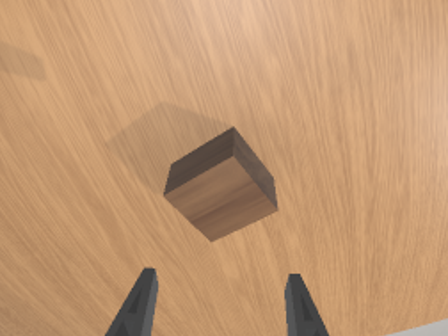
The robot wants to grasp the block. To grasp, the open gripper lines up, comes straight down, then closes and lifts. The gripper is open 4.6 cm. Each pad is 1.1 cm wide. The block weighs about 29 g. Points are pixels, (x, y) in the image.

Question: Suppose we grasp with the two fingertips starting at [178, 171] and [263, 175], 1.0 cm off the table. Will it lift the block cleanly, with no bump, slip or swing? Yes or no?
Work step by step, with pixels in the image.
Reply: Way in: a finger hits the block at [166, 198].
Answer: No
